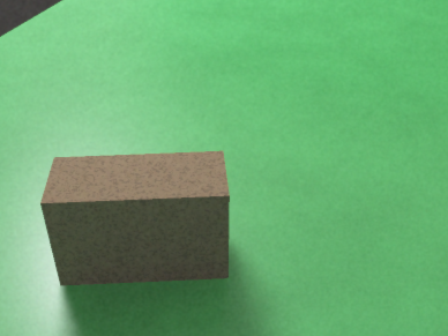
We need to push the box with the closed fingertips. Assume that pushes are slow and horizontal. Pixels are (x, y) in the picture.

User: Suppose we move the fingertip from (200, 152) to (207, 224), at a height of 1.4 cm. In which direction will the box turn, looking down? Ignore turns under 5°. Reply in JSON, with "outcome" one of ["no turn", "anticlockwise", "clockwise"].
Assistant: {"outcome": "clockwise"}
